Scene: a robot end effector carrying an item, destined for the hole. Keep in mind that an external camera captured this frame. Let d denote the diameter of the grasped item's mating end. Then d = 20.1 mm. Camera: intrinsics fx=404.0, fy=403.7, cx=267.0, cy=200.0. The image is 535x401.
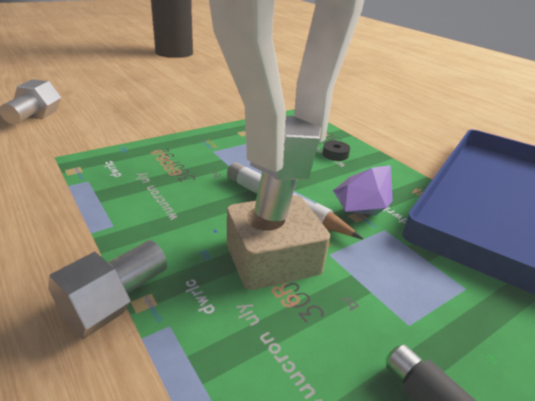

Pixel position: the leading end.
(271, 211)
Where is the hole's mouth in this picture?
(265, 218)
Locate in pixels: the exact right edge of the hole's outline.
(285, 219)
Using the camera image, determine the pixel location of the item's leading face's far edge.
(271, 203)
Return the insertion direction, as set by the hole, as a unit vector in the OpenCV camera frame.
[-0.06, 0.83, 0.56]
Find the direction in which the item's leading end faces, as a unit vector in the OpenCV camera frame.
[-0.19, 0.87, 0.46]
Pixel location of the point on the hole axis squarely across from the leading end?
(266, 205)
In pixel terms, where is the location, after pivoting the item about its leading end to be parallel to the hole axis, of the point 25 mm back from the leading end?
(274, 175)
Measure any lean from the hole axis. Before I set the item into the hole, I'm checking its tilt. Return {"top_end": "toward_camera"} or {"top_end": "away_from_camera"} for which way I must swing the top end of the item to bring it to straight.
{"top_end": "toward_camera"}
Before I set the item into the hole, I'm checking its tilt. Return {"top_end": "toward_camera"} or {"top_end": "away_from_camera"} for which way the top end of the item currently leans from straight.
{"top_end": "away_from_camera"}
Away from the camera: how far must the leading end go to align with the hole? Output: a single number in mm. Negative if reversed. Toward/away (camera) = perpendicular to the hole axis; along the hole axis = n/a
+6
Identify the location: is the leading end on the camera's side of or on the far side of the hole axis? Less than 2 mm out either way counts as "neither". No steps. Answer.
Camera's side
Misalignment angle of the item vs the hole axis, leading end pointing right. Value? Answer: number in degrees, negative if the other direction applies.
-7
